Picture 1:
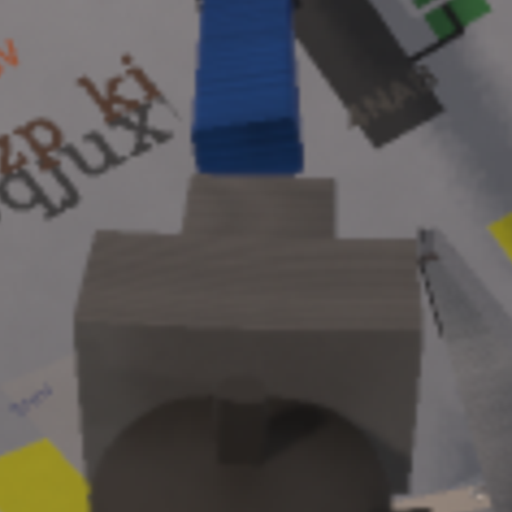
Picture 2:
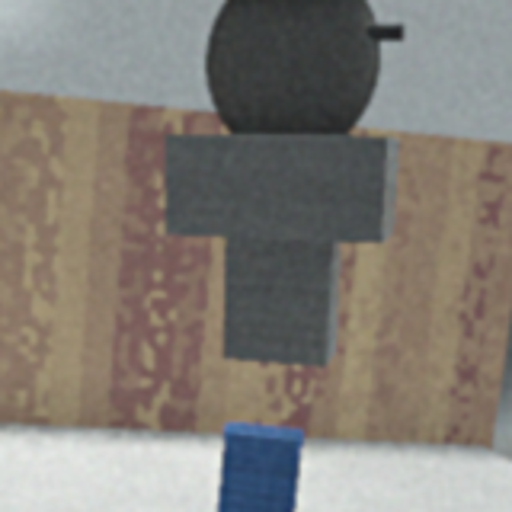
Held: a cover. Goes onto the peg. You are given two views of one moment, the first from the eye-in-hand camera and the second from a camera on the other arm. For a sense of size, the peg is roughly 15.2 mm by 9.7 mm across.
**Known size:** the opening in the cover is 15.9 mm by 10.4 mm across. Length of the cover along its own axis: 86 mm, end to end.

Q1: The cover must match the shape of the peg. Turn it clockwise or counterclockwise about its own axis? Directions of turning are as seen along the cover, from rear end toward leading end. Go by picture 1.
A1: counterclockwise
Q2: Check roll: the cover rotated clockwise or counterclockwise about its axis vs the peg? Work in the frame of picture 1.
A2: clockwise
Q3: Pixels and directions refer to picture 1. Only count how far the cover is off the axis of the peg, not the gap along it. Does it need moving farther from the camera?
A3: No.
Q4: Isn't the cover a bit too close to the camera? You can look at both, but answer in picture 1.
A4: No
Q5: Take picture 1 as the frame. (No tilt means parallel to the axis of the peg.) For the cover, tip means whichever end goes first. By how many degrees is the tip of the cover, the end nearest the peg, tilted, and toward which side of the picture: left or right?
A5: 3° to the right
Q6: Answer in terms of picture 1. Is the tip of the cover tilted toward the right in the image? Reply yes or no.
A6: yes
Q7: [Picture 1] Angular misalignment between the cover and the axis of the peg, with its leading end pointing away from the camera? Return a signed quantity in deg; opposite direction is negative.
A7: -4
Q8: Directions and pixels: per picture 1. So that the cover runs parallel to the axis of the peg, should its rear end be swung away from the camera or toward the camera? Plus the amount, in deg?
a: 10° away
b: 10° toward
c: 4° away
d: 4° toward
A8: d
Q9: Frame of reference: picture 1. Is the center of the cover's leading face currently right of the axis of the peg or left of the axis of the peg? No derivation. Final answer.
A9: right
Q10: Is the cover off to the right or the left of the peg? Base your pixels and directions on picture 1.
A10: It's off to the right.
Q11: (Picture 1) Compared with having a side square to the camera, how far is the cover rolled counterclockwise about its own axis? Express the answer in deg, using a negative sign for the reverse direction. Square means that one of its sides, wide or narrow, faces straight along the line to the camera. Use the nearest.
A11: 3
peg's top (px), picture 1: (247, 152)
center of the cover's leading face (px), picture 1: (262, 215)
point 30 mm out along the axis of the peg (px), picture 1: (247, 264)
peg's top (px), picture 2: (264, 431)
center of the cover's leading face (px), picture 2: (280, 356)
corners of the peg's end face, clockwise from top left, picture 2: (227, 420), (304, 429), (303, 441), (222, 432)
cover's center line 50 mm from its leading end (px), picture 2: (290, 77)
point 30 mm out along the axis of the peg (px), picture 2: (279, 274)
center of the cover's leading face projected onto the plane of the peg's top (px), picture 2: (272, 434)
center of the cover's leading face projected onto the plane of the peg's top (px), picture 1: (261, 162)
